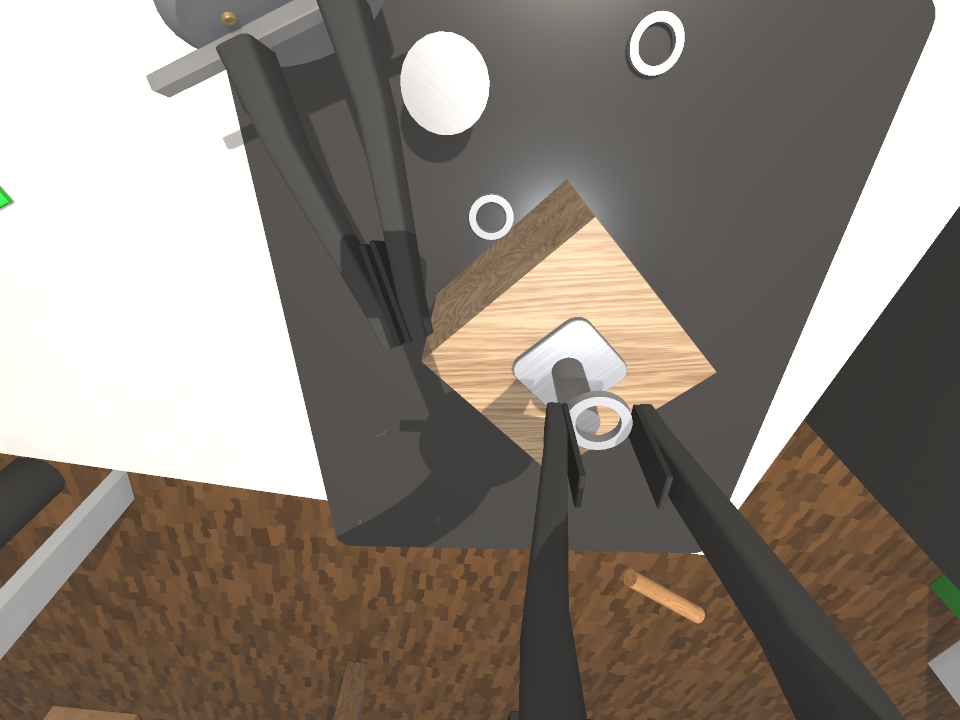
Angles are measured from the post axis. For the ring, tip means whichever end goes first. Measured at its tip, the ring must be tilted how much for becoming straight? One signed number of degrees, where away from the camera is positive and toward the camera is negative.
-4°
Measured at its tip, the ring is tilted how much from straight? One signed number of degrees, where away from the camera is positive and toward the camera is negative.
+4°
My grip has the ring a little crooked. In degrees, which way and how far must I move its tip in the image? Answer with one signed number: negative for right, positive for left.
4°
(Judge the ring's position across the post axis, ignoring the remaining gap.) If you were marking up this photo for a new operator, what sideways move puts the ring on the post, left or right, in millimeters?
Left, 7 mm
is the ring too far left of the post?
no
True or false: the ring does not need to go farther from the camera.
False
